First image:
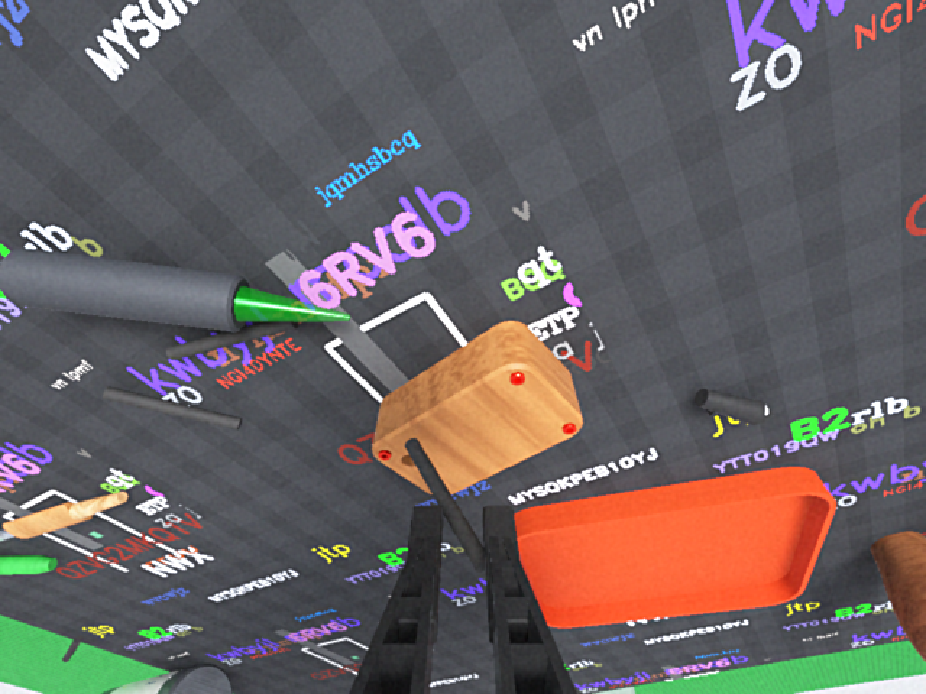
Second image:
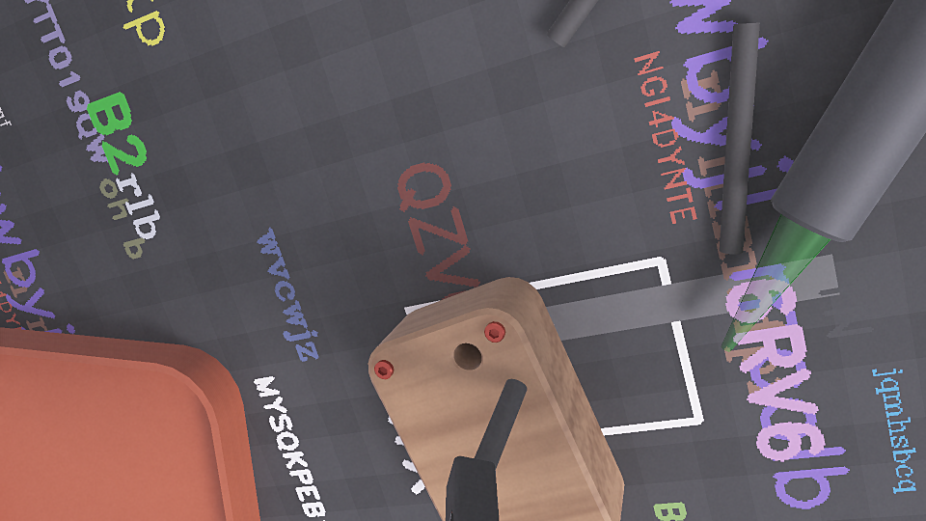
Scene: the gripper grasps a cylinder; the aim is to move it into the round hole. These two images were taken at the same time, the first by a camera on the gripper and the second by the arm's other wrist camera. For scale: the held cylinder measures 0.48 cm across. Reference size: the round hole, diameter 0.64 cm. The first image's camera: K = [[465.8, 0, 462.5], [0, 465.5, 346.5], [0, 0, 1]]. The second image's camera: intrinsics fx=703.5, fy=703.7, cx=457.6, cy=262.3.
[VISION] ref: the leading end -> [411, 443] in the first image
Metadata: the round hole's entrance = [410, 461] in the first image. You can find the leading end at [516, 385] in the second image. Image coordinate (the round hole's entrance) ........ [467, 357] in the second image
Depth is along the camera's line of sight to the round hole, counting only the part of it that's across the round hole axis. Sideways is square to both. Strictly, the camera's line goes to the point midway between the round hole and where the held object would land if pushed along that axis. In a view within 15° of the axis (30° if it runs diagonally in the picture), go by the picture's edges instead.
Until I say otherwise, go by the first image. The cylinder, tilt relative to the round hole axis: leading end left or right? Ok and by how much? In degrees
Left, 29 deg
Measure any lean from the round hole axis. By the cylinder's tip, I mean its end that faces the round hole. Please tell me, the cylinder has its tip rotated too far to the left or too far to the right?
Too far to the left.
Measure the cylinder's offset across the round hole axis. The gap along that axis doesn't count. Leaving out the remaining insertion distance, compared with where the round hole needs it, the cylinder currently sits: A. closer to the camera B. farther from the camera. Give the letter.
A
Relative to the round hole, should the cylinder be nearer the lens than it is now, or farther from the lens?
Farther
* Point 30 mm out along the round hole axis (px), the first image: [401, 544]
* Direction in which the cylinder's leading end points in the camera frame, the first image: [-0.49, -0.56, 0.67]
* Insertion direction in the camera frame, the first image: [0.00, -0.63, 0.78]
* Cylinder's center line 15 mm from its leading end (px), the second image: [492, 445]
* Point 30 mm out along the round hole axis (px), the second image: [421, 428]
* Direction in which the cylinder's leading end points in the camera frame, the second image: [0.38, -0.69, 0.61]
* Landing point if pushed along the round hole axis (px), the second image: [518, 381]
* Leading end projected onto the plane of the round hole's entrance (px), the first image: [411, 438]
